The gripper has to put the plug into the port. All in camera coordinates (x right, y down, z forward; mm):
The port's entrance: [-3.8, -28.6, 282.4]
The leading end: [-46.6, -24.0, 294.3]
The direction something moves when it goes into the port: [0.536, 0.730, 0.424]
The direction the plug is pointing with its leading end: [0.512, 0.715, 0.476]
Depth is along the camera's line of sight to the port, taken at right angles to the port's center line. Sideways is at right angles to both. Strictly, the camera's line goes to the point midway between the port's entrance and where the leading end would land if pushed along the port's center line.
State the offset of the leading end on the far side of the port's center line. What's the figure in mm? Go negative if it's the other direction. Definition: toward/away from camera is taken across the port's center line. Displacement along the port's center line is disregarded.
20.7
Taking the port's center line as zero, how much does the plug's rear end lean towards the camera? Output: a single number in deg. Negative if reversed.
3
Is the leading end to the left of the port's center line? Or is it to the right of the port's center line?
Left
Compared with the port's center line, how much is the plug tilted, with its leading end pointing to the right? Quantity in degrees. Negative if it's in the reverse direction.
-1
